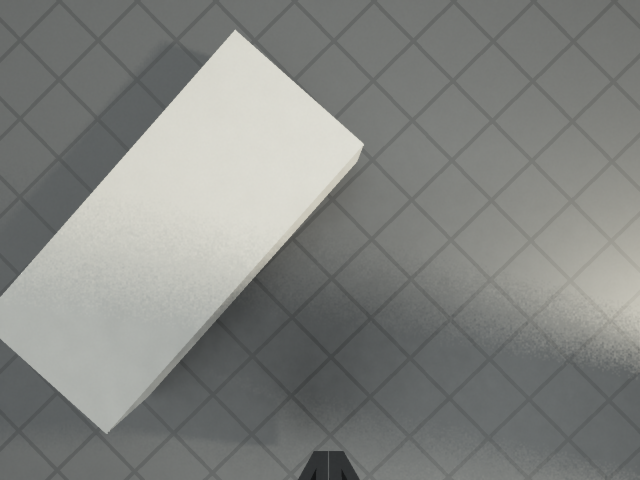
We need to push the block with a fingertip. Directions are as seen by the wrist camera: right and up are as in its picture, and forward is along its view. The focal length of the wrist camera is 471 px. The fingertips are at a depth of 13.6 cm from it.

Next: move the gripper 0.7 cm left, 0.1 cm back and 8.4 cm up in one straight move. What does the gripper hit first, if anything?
The block

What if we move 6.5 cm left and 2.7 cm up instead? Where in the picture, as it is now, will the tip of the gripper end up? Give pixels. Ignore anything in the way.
[104, 380]
